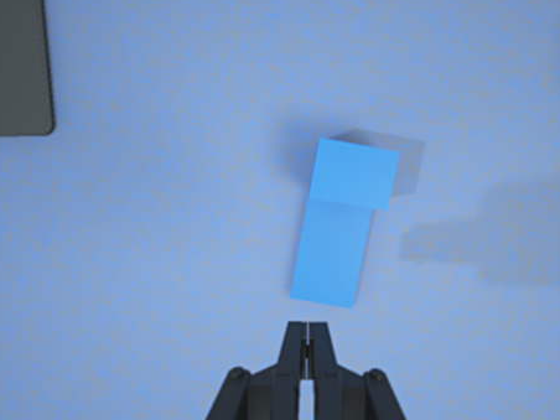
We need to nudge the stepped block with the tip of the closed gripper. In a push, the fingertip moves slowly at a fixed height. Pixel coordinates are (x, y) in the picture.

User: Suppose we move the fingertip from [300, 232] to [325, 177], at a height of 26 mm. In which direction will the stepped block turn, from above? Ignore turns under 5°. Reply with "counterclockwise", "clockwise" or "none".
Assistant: clockwise
